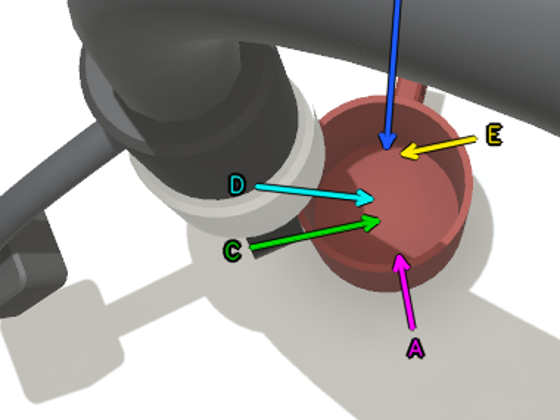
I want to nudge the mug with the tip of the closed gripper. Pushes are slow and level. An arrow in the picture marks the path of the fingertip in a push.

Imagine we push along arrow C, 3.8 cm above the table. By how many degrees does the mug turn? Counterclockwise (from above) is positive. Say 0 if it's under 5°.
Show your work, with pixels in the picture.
The push goes from [252, 247] to [376, 221].
In the picture, it goes mostly right.
The center of mass is at [387, 191].
The push's line passes below the center of mass.
Pushing right, below the center of mass, turns it counterclockwise.
Answer: 11
